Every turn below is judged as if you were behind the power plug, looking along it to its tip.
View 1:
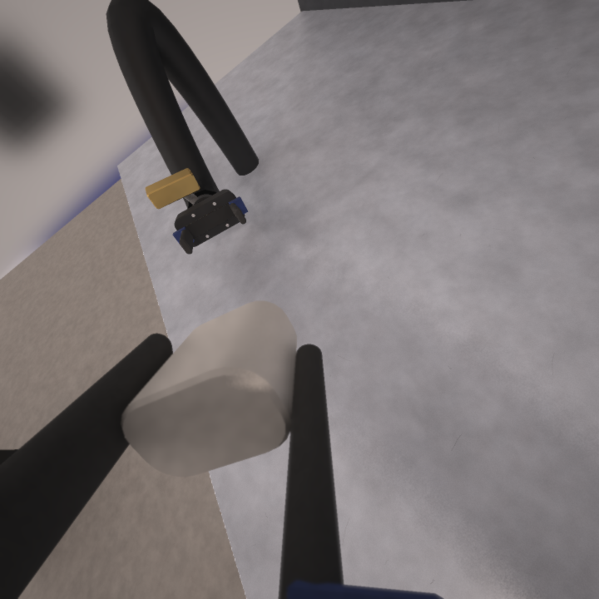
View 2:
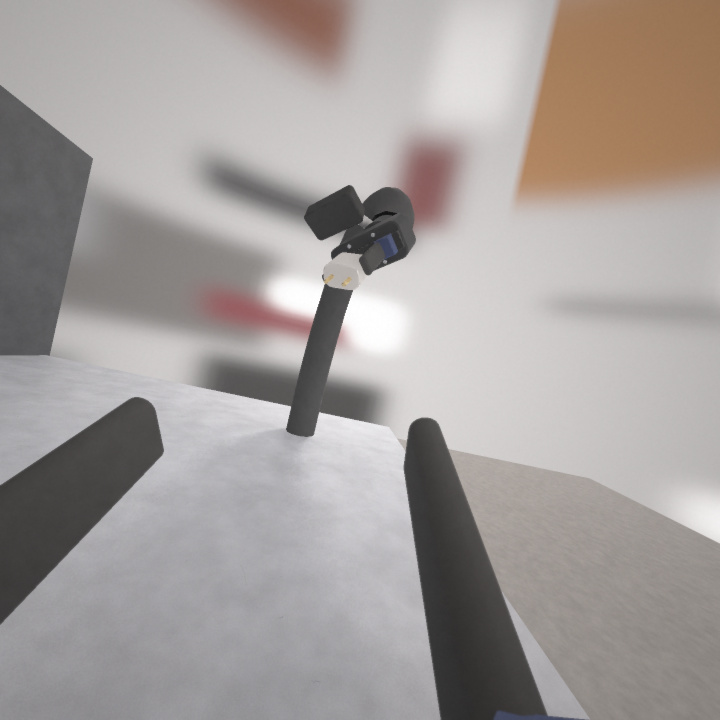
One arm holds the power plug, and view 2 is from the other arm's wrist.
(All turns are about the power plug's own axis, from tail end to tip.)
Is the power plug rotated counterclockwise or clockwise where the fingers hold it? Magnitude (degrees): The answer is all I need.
Counterclockwise, 29 deg
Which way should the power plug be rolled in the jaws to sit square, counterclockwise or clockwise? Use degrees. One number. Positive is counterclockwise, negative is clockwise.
-29
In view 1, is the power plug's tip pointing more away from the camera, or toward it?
Away
